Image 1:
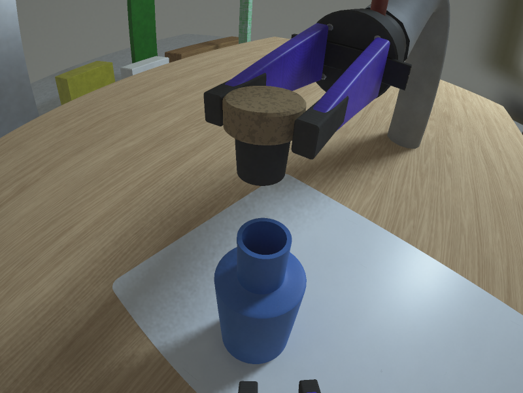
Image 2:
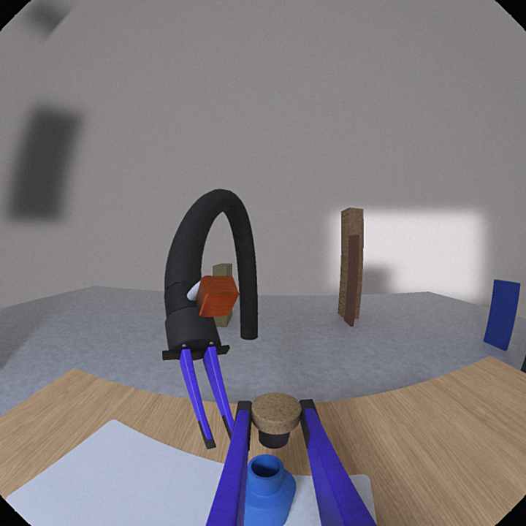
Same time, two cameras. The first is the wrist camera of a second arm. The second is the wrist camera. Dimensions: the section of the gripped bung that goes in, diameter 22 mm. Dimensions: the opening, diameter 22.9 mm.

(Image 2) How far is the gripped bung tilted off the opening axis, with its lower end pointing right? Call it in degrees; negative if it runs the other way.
-1

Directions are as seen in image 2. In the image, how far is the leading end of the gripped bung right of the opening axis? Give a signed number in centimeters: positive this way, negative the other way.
0.4

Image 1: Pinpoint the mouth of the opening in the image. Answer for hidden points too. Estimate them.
(264, 237)

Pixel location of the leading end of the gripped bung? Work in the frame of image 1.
(261, 171)

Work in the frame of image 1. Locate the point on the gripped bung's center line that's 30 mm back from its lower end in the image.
(264, 104)

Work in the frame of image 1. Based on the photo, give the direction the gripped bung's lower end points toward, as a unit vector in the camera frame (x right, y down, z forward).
[-0.04, 0.77, 0.64]

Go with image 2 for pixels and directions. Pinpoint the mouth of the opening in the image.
(265, 466)

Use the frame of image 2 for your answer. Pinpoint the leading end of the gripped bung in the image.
(273, 438)

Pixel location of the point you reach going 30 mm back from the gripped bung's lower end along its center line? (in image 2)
(276, 408)

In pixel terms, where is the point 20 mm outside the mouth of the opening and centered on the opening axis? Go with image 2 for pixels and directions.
(266, 453)

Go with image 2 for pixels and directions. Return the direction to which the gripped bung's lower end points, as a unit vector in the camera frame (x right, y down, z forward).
[-0.04, 1.00, 0.06]

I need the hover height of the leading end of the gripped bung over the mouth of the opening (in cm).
3.9 cm

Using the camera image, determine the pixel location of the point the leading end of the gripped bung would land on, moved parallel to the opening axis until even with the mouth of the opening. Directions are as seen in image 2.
(271, 466)

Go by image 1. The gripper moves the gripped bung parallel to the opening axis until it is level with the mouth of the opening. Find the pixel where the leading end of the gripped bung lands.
(256, 233)
